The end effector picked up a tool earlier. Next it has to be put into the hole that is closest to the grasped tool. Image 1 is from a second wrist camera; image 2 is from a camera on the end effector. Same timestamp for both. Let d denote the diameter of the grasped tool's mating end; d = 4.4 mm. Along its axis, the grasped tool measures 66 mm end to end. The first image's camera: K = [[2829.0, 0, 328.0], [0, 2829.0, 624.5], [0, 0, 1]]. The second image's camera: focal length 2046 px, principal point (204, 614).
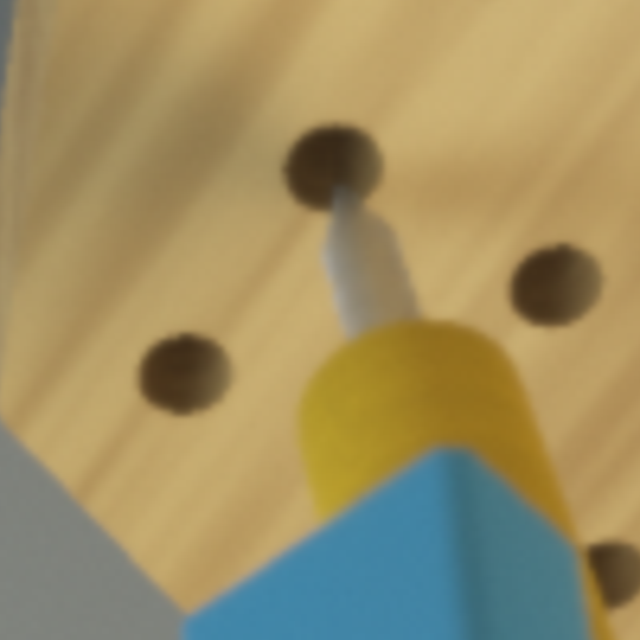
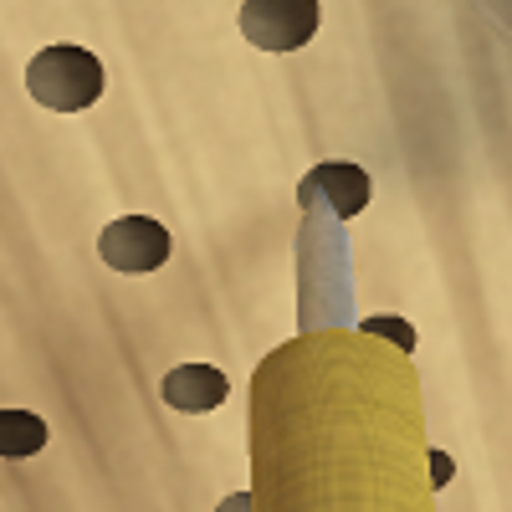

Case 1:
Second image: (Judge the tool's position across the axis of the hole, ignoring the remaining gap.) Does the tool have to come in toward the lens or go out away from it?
out

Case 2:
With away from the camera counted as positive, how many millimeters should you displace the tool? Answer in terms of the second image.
1 mm

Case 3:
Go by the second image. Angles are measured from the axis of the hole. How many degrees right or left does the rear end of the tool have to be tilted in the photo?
2° right.

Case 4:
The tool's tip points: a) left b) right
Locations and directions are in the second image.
b

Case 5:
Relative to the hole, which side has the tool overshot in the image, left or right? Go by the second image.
Left

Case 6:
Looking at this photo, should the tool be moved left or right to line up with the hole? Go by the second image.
It should be moved right.
